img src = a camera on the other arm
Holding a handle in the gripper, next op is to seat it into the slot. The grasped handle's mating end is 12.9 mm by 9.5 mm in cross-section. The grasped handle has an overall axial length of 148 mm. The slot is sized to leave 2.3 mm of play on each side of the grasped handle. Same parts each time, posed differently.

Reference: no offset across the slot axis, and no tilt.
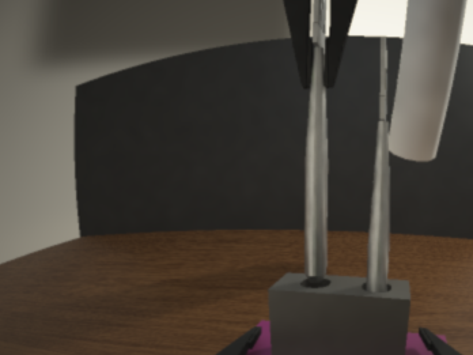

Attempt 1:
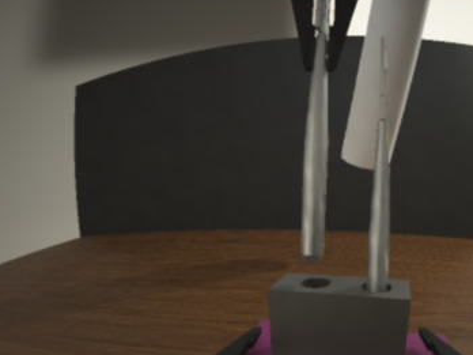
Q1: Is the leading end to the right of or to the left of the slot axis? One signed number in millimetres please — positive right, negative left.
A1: -1.7
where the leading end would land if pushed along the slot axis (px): (312,283)

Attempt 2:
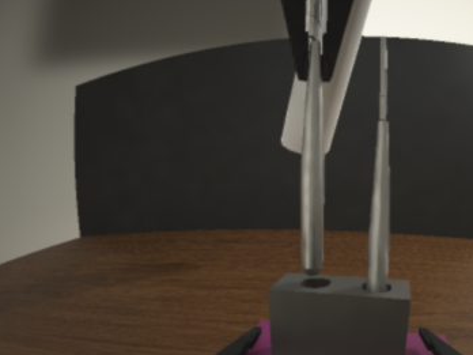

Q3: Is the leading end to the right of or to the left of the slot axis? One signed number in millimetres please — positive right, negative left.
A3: -1.6
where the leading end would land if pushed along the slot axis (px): (312,282)

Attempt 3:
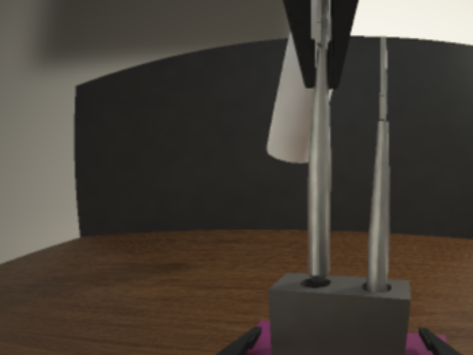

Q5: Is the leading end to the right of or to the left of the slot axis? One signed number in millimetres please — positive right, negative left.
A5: 1.4
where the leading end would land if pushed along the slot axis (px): (318,282)
